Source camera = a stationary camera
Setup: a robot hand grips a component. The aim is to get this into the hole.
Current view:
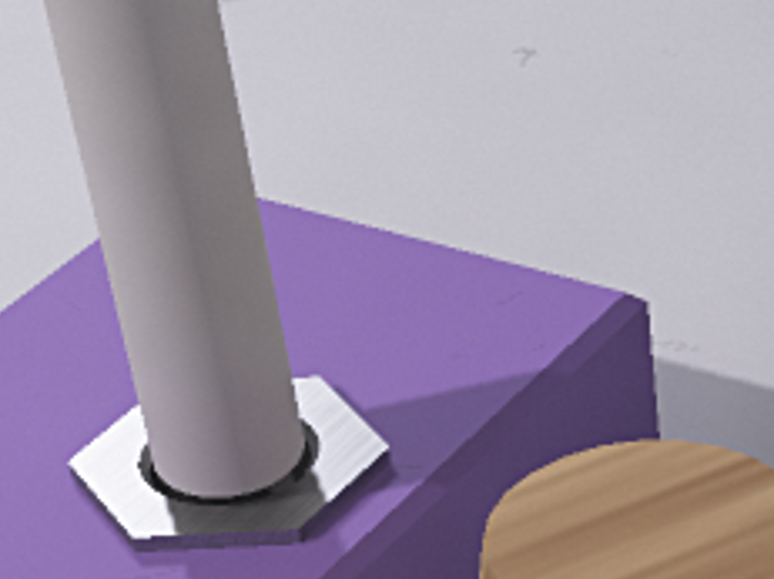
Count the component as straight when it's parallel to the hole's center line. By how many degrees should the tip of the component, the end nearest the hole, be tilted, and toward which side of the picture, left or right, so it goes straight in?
1.7° to the left

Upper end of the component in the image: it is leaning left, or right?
left

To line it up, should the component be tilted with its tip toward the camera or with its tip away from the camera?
Tilt it 4.4° with its tip toward the camera.

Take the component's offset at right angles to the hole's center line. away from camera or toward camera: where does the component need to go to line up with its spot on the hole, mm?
away from camera, 2.2 mm

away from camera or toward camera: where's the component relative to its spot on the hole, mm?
toward camera, 2.2 mm

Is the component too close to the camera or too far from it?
Too close
